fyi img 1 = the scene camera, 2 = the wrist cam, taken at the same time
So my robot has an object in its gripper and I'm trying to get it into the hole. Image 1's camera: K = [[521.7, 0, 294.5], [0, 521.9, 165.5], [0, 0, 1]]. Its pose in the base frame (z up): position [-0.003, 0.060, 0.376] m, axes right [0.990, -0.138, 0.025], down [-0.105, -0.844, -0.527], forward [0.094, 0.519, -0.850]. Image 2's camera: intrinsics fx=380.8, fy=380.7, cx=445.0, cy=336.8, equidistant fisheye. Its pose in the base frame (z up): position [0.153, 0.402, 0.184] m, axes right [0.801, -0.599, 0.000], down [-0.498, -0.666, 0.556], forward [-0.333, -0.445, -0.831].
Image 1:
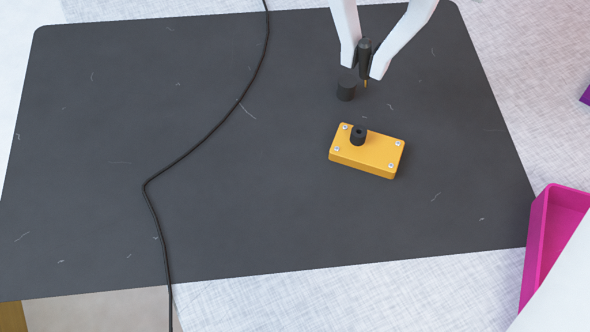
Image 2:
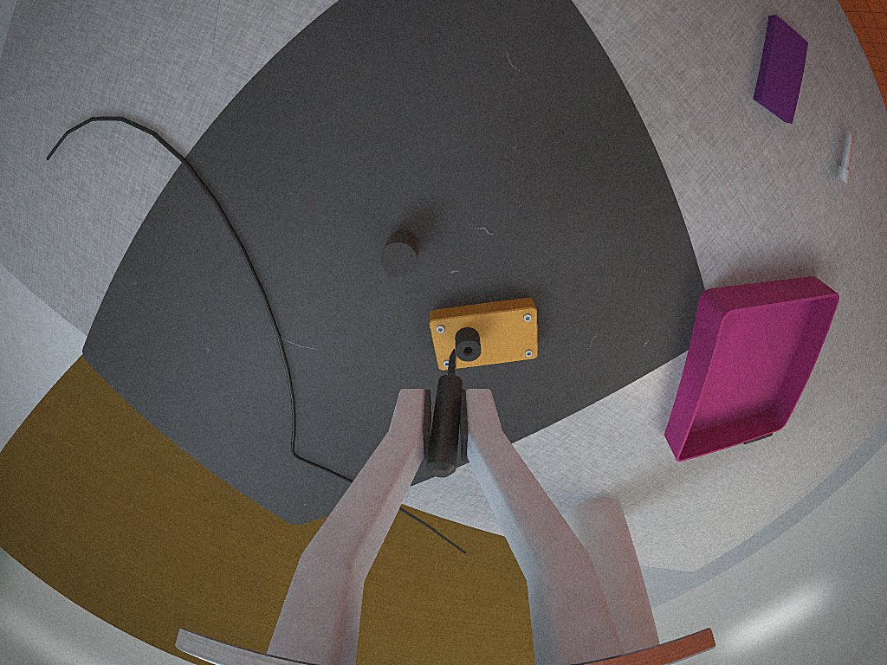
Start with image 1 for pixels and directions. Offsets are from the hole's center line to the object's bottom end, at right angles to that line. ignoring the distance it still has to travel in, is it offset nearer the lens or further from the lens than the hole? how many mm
further from the lens, 22 mm
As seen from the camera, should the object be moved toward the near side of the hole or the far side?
near
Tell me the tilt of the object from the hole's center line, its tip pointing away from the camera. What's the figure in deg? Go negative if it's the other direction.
+7
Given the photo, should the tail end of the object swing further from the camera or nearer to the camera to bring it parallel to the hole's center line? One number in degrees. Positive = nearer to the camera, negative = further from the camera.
-7
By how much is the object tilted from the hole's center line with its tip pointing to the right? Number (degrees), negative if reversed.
+7
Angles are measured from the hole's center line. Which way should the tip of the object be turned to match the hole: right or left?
Left
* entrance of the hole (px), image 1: x=359, y=131
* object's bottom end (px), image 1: x=365, y=88
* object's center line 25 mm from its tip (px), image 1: x=365, y=70
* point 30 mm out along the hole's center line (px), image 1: x=364, y=108
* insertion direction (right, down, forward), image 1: [-0.02, 0.53, 0.85]
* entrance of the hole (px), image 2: x=468, y=351
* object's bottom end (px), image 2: x=454, y=348
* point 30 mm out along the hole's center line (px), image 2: x=471, y=390
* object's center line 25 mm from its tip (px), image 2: x=449, y=394
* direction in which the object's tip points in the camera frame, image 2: [0.09, -0.68, 0.73]
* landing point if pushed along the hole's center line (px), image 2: x=453, y=316
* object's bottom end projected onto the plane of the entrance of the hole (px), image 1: x=361, y=109
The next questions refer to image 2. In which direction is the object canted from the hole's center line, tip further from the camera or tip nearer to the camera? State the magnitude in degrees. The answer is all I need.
9° nearer
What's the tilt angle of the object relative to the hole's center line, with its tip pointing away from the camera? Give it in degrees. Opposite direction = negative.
-9
